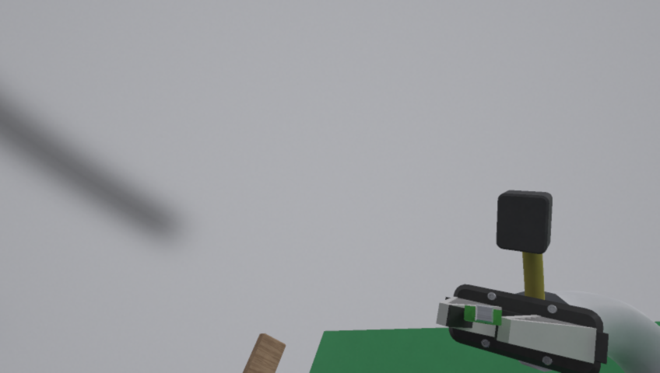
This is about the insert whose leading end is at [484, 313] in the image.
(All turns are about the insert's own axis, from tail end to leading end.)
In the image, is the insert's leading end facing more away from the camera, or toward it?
Toward

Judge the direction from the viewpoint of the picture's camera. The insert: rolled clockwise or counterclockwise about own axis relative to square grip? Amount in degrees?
Counterclockwise, 5 deg

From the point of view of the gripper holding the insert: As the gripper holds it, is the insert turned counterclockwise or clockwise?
Clockwise
